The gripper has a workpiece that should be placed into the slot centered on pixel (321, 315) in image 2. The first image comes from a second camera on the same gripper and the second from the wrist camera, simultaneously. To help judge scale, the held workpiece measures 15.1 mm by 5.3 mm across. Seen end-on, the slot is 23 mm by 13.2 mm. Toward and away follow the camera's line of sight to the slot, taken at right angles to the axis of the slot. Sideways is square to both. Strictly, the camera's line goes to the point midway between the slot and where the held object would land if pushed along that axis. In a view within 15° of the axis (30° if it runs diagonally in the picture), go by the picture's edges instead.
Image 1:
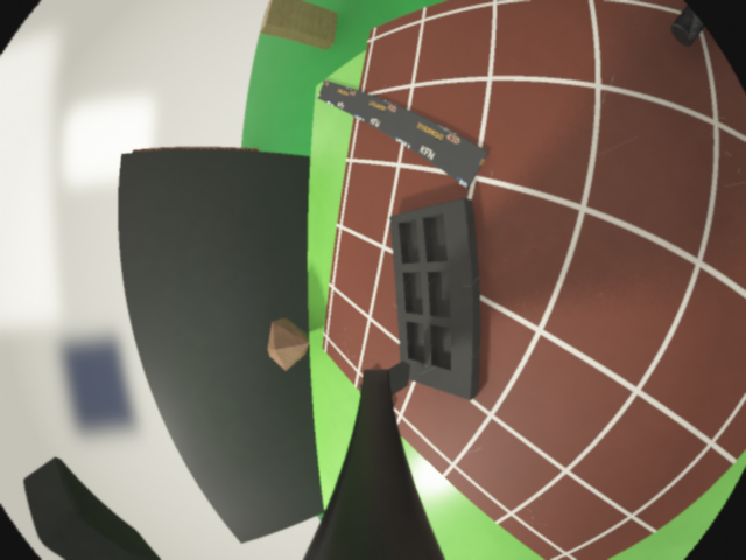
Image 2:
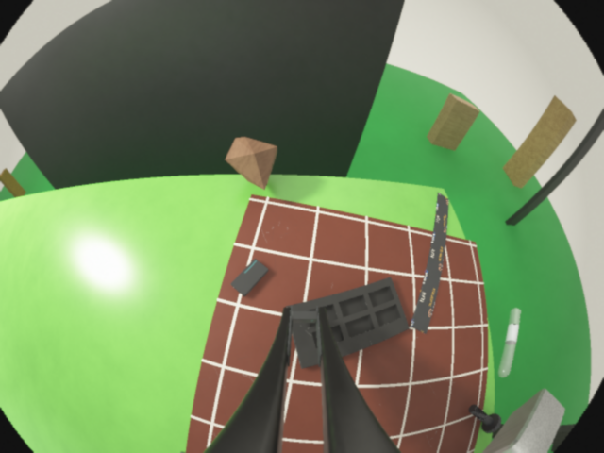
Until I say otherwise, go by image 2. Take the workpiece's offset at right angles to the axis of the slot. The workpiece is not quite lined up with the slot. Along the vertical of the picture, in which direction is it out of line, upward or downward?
Downward
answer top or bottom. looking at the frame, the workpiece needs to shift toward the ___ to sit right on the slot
top
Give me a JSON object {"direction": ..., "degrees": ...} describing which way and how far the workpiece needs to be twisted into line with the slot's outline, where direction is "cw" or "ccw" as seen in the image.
{"direction": "ccw", "degrees": 15}
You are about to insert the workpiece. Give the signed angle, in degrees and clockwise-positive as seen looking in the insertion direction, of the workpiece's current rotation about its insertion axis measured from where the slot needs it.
+15°
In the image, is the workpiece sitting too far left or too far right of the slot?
Left
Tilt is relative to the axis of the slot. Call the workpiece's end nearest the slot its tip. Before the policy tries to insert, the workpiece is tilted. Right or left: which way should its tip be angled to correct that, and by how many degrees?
Left, 7 degrees
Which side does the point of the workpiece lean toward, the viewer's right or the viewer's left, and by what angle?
The viewer's right, 7°
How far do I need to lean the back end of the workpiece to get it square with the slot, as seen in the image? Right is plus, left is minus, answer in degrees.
7°
